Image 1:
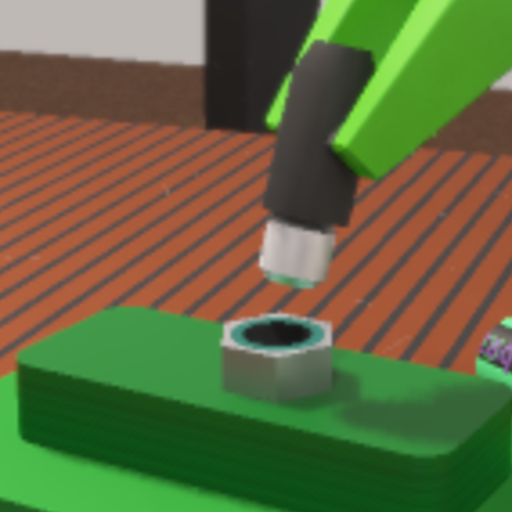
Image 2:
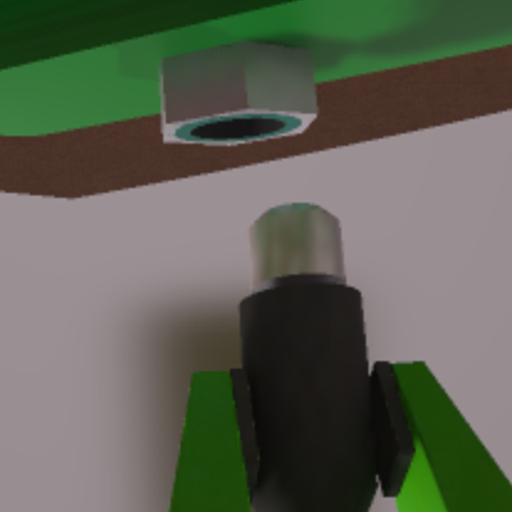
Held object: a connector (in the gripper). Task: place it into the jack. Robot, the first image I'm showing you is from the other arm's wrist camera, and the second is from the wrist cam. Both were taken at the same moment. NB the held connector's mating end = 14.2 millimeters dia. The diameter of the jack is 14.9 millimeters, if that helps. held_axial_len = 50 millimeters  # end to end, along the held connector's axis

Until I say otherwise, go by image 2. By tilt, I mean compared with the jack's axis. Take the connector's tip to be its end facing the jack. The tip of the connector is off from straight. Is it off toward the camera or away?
away
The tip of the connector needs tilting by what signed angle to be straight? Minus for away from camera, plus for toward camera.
+16°
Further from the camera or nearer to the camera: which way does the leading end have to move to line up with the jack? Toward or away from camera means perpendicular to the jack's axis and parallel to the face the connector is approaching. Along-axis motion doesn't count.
Nearer
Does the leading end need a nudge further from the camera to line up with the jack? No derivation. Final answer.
No
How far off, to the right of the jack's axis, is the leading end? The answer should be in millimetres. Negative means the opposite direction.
+7.4
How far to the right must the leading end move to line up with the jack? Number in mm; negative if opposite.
-7.4
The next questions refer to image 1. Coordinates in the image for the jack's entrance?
[277, 333]
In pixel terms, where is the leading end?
[290, 282]
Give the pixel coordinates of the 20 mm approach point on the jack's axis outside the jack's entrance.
[277, 243]
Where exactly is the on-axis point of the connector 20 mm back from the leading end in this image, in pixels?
[311, 187]
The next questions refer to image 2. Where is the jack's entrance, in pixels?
[237, 128]
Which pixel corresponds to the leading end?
[293, 215]
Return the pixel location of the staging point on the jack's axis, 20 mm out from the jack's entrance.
[248, 257]
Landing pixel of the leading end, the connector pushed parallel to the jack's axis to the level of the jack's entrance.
[284, 127]
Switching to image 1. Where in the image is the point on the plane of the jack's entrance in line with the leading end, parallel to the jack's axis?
[289, 346]
